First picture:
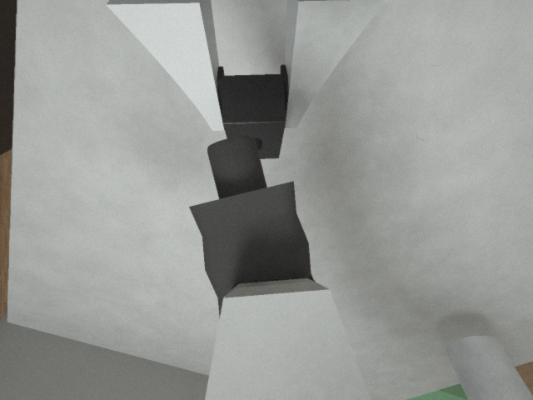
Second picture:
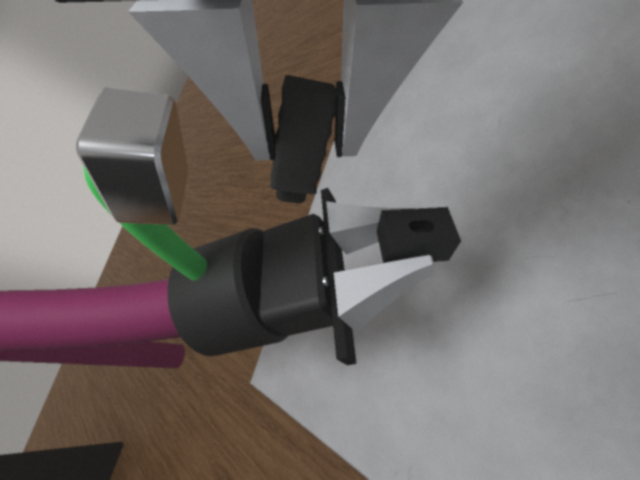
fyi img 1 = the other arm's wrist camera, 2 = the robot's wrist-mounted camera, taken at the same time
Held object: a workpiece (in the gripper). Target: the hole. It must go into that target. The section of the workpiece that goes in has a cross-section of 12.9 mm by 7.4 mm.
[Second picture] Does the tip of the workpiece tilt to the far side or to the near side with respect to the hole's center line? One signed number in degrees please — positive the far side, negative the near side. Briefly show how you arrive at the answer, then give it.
Tip at [290, 197]
30 mm back along its center line: [303, 130]
If it were straight, that would be at [283, 138]
The difference has a component of 14.0 px to the far side
At about 1.86 px/mm, that's 14.0 / 1.86 = 7.5 mm
Its rear end leans asin(7.5 / 30) = 14° that way, so its tip points to the near side
So: -14

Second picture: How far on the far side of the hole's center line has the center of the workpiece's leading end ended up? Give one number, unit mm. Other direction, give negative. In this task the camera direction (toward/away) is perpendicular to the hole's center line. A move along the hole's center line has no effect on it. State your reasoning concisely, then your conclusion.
The second picture: tip at [290, 197], hole at [421, 226]
The first picture: tip at [232, 146], hole at [253, 144]
Let g be the gap along the axis, d the offset away from the second picture's camera, and s the offset to the right in the second picture
s ≈ -61.9 mm
In the second picture it looks -8.3 mm out along the axis: 0.66 g + 0.73 d + 0.21 s = -8.3
In the first picture it looks -3.3 mm across the axis (right is positive): 0.97 d - 0.26 s = -3.3
Solving: g = 29.2 mm, d = -20.0 mm
So: -20.0

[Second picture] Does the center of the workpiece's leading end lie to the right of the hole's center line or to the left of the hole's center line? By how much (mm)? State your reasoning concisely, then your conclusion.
Tip at [290, 197], hole at [421, 226]
Gap along the axis ≈ 29.2 mm
Pushed straight in, it lands at [295, 237]
Its miss has a component of 122.8 px left
Scale that way ≈ 1.98 px/mm
Offset = 122.8 / 1.98 = 62.0 mm
So: 62.0 mm left

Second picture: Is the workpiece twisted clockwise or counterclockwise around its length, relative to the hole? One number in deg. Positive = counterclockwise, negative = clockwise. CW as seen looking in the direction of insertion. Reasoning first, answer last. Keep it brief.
Across its tip, its midline runs from [276, 196] to [304, 199]
Matched to the hole, that would run from [276, 196] to [304, 199]
So it's rolled about 0°
So: 0

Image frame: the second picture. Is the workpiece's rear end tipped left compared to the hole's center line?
no

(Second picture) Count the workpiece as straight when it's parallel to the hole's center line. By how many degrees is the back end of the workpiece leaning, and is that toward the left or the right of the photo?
10°, toward the right.

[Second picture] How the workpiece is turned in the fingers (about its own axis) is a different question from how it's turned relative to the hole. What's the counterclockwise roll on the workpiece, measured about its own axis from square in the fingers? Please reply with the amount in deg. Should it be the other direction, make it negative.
+2
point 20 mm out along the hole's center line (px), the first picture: [255, 190]
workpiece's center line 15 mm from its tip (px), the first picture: [254, 237]
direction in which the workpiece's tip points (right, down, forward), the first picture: [-0.24, -0.97, -0.03]
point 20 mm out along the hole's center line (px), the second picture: [433, 199]
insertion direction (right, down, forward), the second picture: [0.00, 0.57, 0.82]

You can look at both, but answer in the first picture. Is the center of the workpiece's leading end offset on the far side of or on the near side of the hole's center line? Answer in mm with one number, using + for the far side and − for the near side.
-64.8

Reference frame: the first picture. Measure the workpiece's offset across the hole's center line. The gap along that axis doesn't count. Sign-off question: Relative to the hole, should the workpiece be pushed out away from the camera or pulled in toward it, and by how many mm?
Out away from the camera, 64.8 mm
